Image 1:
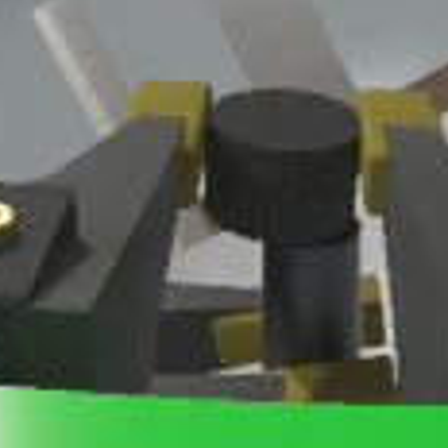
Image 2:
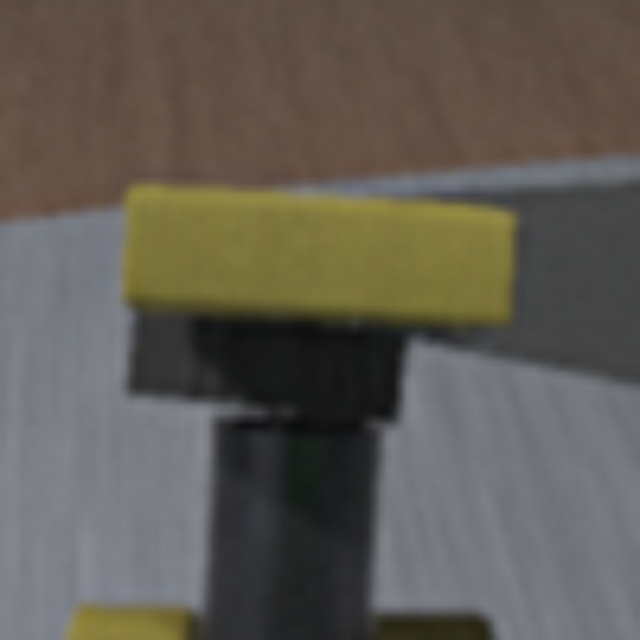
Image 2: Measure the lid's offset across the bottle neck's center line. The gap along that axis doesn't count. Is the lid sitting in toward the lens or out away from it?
in

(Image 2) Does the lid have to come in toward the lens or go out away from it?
out

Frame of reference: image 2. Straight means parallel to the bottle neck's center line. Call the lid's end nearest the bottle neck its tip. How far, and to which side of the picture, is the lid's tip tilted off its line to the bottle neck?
3° to the left

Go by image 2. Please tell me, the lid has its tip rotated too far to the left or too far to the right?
Too far to the left.

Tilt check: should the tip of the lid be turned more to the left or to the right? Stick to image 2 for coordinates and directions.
right

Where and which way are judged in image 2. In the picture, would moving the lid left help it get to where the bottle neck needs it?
No

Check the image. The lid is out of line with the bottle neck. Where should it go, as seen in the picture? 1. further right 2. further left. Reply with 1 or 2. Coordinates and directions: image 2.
1

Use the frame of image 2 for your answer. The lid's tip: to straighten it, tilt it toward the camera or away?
Away, by 4°.

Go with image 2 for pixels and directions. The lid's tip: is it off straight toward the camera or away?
Toward, by 4°.

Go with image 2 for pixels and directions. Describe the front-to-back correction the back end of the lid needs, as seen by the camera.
Leaning toward the camera
